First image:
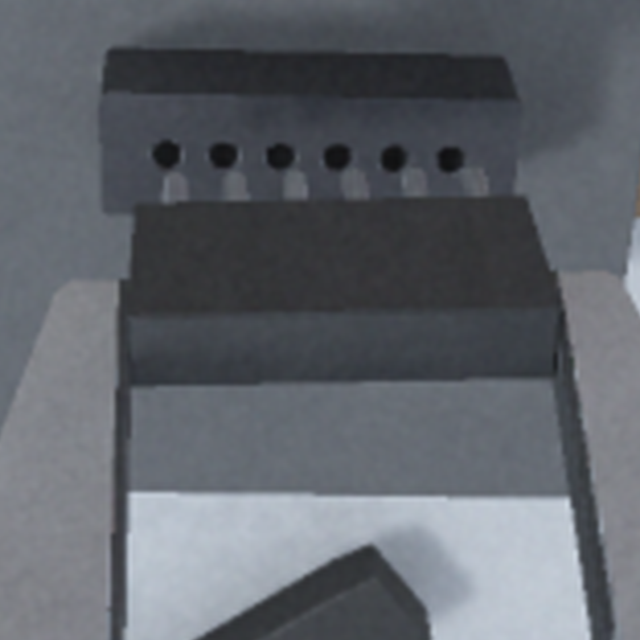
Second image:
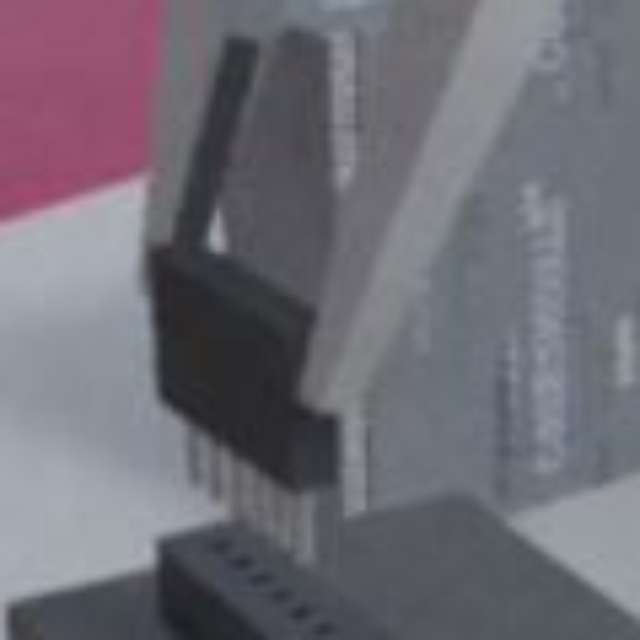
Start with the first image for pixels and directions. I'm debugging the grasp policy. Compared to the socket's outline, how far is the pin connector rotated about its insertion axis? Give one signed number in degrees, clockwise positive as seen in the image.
-2°

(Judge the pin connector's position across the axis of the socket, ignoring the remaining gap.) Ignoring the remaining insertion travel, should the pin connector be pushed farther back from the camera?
Yes.

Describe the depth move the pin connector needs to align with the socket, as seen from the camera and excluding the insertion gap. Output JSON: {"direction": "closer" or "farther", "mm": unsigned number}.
{"direction": "farther", "mm": 2}

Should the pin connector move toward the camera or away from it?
away

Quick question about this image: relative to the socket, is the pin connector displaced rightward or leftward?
It's displaced rightward.

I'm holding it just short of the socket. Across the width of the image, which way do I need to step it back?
To the left.

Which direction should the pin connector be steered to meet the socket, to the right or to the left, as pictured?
It should be steered to the left.
